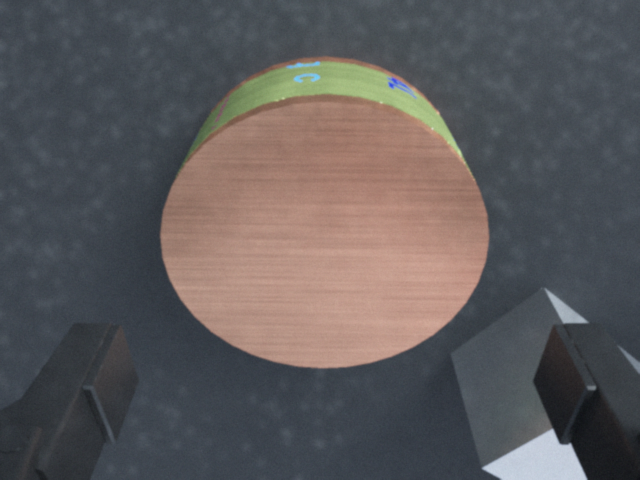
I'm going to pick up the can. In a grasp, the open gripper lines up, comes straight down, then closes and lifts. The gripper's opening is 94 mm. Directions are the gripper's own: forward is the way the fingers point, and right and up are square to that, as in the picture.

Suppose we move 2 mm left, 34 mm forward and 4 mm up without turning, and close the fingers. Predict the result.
It's held firmly, and lifts cleanly.
